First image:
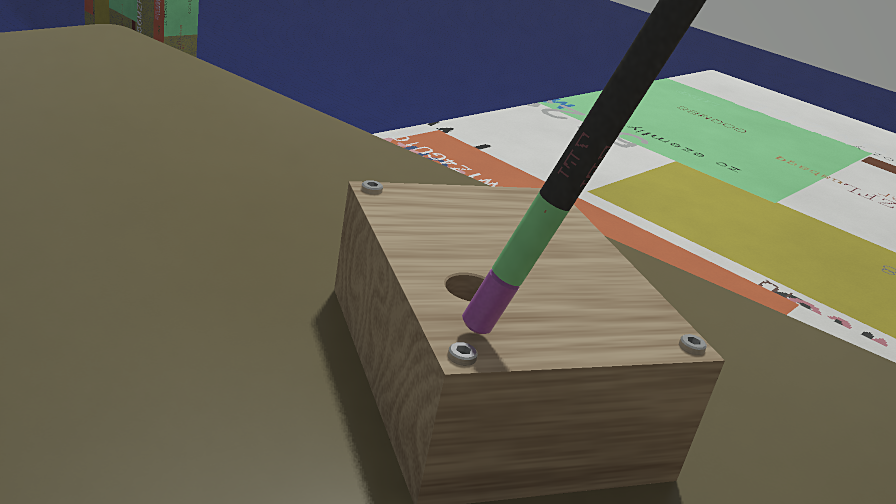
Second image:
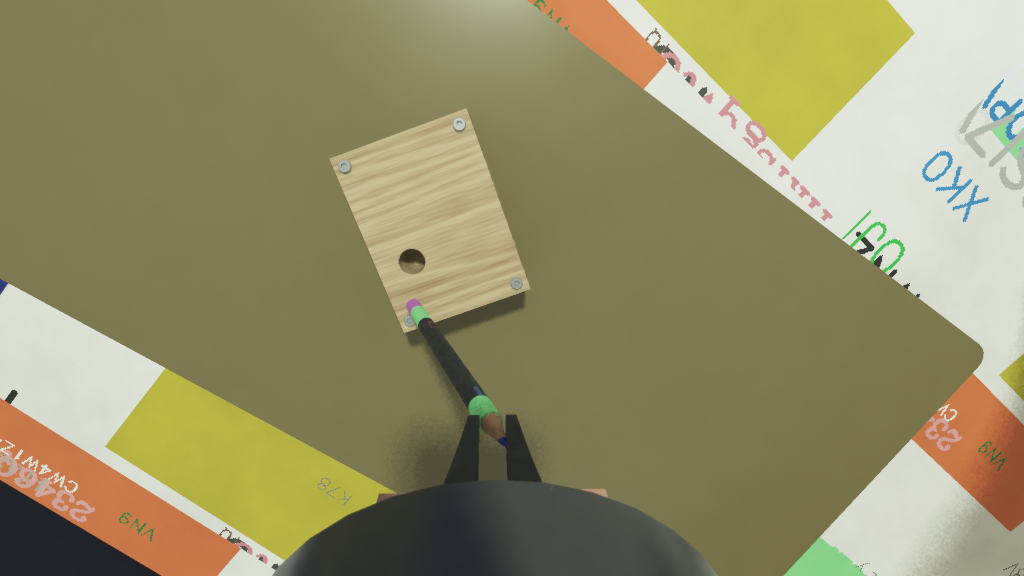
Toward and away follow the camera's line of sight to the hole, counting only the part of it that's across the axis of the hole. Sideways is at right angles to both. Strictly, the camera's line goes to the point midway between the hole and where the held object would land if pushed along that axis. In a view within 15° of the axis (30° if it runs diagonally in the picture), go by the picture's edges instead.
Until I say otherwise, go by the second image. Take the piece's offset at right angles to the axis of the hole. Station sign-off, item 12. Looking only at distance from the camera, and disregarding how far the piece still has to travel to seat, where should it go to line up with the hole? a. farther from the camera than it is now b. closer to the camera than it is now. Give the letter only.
b

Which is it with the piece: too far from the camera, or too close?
Too far from the camera, 19 mm.

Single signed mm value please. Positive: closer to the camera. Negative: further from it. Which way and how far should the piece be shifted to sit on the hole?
19

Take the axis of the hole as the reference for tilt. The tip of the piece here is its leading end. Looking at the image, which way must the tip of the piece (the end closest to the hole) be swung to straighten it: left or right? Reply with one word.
right

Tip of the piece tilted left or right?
Left

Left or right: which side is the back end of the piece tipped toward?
Right

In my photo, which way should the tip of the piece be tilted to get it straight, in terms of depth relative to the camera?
Toward the camera

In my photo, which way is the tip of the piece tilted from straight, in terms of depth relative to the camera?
Away from the camera

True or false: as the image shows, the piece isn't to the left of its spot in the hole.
True

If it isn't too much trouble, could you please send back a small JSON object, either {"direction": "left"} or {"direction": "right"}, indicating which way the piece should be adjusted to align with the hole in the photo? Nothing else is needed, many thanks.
{"direction": "left"}

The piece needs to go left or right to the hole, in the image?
Left
